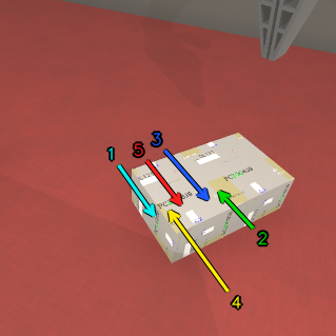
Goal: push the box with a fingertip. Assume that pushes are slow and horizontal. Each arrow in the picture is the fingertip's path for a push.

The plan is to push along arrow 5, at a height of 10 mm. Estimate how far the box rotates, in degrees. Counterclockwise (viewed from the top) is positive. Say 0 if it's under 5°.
29
